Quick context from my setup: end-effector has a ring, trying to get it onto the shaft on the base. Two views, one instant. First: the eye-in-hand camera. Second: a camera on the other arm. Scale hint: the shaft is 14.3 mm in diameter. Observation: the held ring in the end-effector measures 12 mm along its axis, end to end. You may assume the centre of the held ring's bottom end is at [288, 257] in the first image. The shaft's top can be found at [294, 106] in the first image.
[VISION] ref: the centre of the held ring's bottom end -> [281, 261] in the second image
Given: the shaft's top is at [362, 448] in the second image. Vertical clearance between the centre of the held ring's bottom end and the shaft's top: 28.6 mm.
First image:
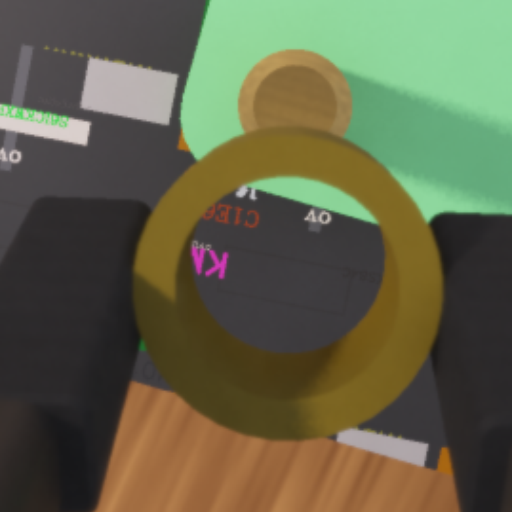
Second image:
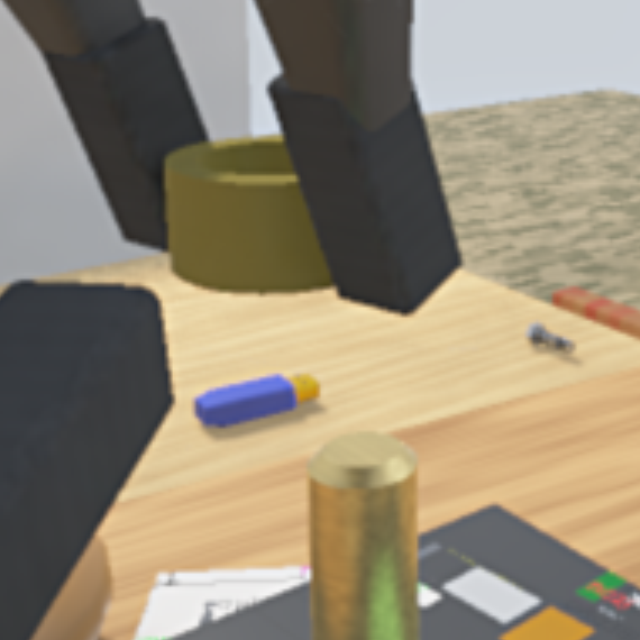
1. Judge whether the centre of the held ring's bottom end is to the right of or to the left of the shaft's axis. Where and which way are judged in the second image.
Left
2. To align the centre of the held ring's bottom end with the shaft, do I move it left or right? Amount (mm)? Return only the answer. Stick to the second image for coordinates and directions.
Right, 9.2 mm
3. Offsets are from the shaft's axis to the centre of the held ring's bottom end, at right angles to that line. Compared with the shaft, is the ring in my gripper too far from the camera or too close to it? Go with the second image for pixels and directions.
It's too close to the camera.
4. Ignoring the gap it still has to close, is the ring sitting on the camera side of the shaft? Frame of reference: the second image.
Yes
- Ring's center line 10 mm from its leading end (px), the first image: [287, 282]
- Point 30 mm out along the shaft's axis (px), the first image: [294, 119]
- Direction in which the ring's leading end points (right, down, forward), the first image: [0.03, -0.04, 1.00]
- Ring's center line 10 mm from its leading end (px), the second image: [278, 177]
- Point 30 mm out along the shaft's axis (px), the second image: [358, 226]
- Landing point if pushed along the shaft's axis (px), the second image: [288, 487]
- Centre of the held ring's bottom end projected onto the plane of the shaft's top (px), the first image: [289, 211]
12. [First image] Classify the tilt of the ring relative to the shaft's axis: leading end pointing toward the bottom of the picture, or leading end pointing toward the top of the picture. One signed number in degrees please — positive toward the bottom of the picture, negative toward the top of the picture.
0
